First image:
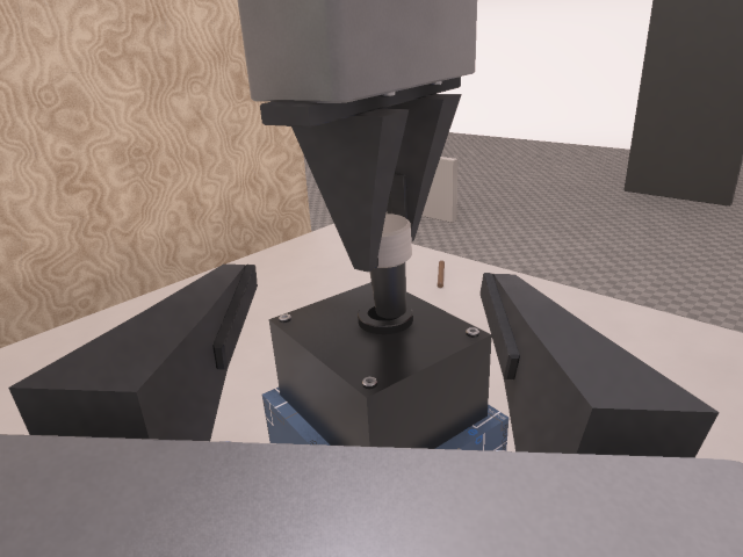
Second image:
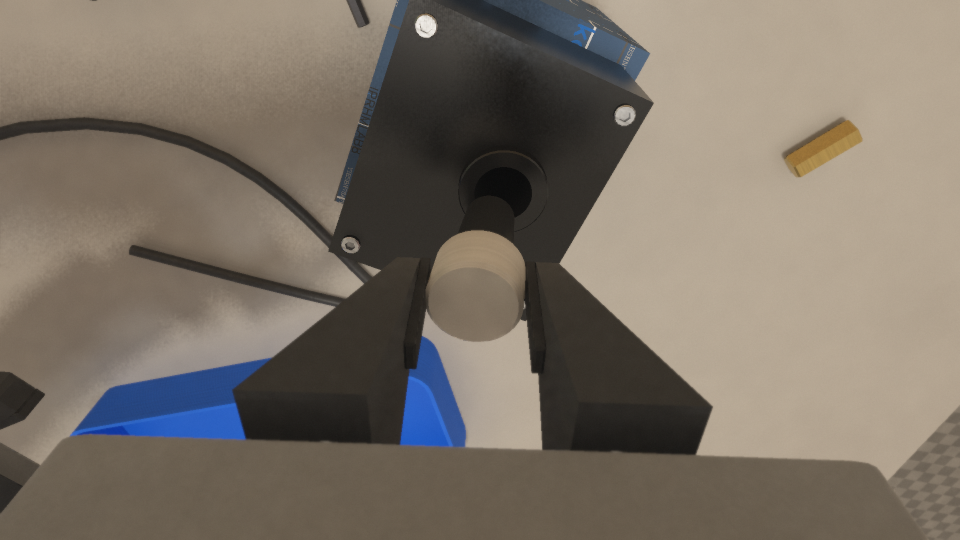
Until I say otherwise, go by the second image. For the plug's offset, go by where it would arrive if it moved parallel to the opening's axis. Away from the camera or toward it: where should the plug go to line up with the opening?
Toward it

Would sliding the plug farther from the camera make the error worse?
Yes

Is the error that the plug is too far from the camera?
Yes

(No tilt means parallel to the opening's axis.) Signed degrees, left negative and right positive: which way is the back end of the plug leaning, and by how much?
-5°

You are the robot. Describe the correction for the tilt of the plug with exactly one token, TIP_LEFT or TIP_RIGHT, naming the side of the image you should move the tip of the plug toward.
TIP_LEFT

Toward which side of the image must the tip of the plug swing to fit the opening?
Left

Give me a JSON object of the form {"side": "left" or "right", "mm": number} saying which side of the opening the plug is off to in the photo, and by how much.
{"side": "left", "mm": 4}
